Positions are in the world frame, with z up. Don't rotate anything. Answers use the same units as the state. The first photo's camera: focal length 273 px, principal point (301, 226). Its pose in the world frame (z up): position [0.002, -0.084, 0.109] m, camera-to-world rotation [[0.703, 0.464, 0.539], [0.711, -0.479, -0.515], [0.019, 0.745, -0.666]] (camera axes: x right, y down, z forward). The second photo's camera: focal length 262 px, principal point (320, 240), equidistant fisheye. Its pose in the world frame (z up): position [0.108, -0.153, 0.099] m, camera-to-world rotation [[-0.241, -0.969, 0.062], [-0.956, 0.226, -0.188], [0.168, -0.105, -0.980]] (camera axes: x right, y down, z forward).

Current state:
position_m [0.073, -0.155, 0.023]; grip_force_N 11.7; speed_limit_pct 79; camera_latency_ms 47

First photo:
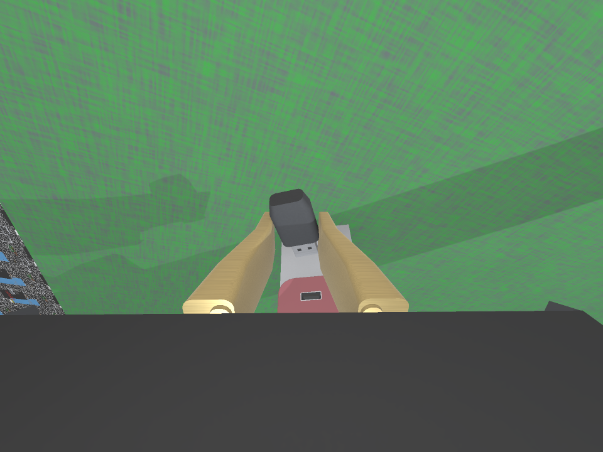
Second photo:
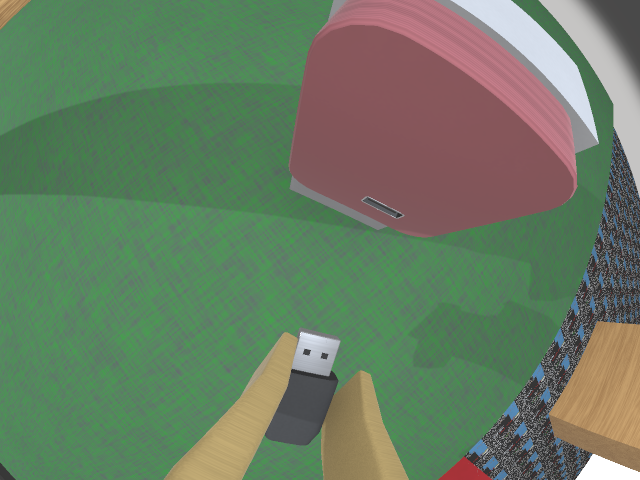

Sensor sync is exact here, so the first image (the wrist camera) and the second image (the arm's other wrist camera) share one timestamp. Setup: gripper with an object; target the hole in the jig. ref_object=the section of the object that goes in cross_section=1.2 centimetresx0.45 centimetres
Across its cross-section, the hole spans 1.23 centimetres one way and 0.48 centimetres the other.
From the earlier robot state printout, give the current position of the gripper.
[0.073, -0.155, 0.023]
